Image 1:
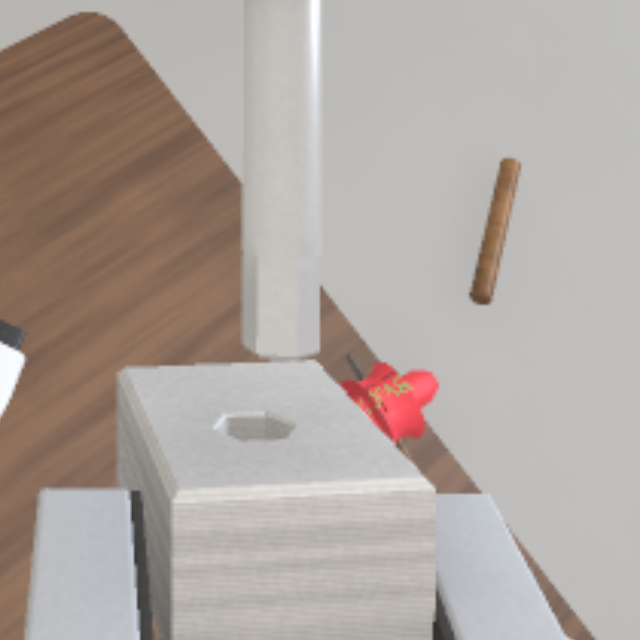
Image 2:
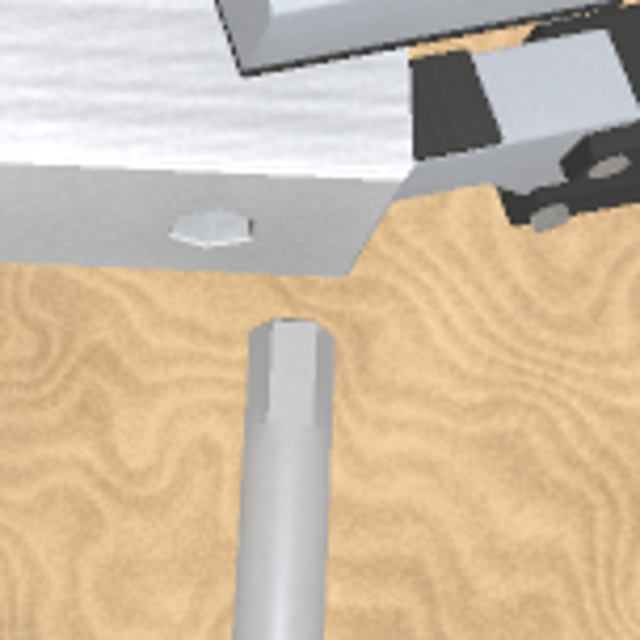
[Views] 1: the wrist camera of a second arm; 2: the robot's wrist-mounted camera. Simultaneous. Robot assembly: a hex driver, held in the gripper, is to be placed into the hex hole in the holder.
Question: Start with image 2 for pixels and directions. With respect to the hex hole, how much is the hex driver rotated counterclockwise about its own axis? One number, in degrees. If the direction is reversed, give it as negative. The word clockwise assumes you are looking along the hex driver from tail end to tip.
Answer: -23
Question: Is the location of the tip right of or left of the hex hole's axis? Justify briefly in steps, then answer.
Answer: Tip at (292, 330), hex hole at (213, 229)
Gap along the axis ≈ 9.9 mm
Pushed straight in, it lands at (290, 229)
Its miss has a component of 77.2 px right
Scale that way ≈ 10.8 px/mm
Offset = 77.2 / 10.8 = 7.1 mm
Answer: Right
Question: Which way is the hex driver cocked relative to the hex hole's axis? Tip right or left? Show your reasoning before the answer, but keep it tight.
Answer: Tip at (292, 330)
20 mm back along its center line: (282, 545)
If it were straight, that would be at (297, 548)
The difference has a component of 14.8 px left
At about 11.57 px/mm, that's 14.8 / 11.57 = 1.3 mm
Its tail end leans asin(1.3 / 20) = 4° that way, so its tip points right
Answer: Right
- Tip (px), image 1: (281, 352)
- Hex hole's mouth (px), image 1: (254, 425)
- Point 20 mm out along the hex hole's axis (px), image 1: (253, 237)
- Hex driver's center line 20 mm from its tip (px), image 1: (281, 151)
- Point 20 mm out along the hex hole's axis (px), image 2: (214, 437)
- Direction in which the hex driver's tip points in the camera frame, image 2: [0.10, -0.93, 0.34]
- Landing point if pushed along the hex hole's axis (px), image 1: (281, 451)
